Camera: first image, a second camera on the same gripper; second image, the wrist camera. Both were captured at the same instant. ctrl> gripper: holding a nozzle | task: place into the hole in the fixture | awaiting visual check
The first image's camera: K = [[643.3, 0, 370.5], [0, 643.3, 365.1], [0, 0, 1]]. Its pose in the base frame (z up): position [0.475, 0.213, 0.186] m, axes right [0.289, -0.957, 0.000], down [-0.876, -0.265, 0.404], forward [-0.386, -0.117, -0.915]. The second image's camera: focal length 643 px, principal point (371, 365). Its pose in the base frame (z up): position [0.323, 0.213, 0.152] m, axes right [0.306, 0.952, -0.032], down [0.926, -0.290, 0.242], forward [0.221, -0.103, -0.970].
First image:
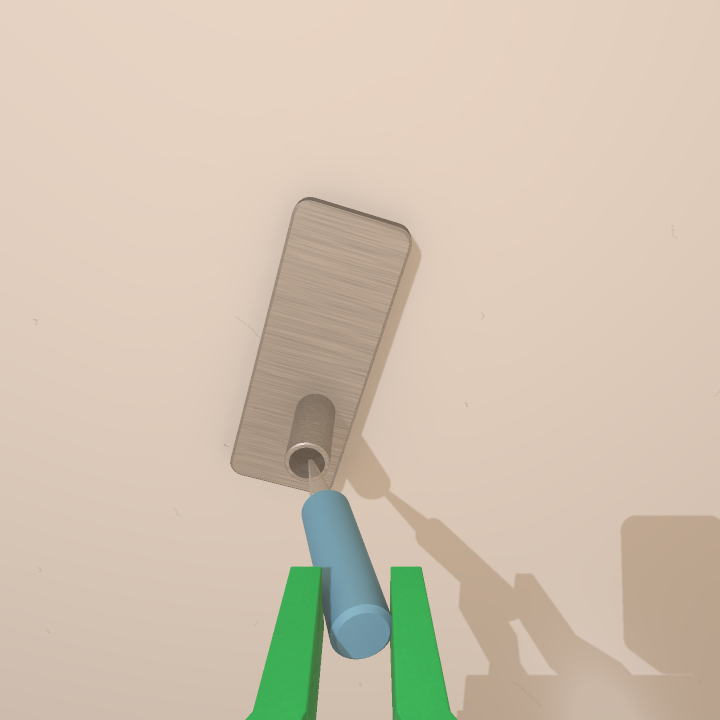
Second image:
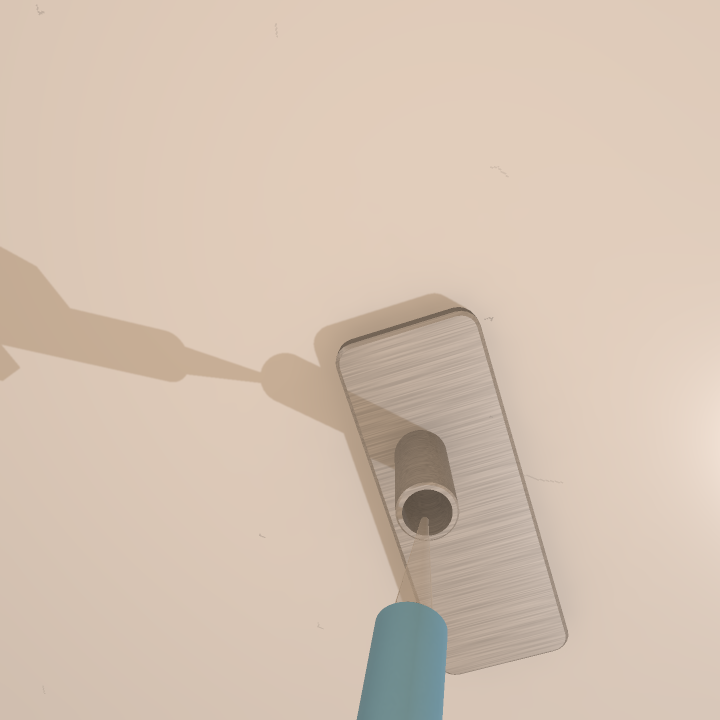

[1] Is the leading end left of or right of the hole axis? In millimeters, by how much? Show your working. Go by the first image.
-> Leading end at (310, 461), hole at (306, 463)
Gap along the axis ≈ 0.3 mm
Pushed straight in, it lands at (310, 460)
Its miss has a component of 3.6 px right
Scale that way ≈ 3.7 px/mm
Offset = 3.6 / 3.7 = 1.0 mm
=> right, 1.0 mm

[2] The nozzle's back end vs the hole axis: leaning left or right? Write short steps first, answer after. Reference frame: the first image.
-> Leading end at (310, 461)
50 mm back along its center line: (344, 572)
If it were straight, that would be at (289, 597)
The difference has a component of 50.0 px right
At about 5.04 px/mm, that's 50.0 / 5.04 = 9.9 mm
Its back end leans asin(9.9 / 50) = 11° that way, so its leading end points left
=> right

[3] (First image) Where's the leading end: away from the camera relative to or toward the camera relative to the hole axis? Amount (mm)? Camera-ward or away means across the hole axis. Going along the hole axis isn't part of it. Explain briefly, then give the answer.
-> The first image: leading end at (310, 461), hole at (306, 463)
The second image: leading end at (424, 519), hole at (427, 512)
Let g be the gap along the axis, d the offset away from the first image's camera, and s the offset to the right in the first image
s ≈ 1.0 mm
In the first image it looks -0.6 mm out along the axis: 0.54 g + 0.84 d = -0.6
In the second image it looks 1.2 mm out along the axis: 0.45 g - 0.85 d + 0.27 s = 1.2
Solving: g = 0.3 mm, d = -0.9 mm
=> toward, 0.9 mm

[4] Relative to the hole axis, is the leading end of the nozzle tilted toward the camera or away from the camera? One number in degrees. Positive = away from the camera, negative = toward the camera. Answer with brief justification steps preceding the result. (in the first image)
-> Leading end at (310, 461)
50 mm back along its center line: (344, 572)
If it were straight, that would be at (289, 597)
The difference has a component of 26.4 px toward the camera
At about 3.92 px/mm, that's 26.4 / 3.92 = 6.7 mm
Its back end leans asin(6.7 / 50) = 8° that way, so its leading end points away from the camera
=> 8
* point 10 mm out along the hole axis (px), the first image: (303, 484)
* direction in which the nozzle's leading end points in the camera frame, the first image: [-0.22, -0.30, 0.93]
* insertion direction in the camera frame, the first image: [0.00, -0.40, 0.91]
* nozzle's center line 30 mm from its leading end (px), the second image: (408, 647)
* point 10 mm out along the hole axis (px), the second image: (430, 538)
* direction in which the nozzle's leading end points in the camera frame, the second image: [0.16, -0.43, 0.89]
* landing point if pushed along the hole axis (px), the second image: (424, 518)

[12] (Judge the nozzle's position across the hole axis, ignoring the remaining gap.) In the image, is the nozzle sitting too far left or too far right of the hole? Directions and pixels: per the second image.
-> Left

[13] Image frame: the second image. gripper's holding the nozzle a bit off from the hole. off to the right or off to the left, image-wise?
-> to the left
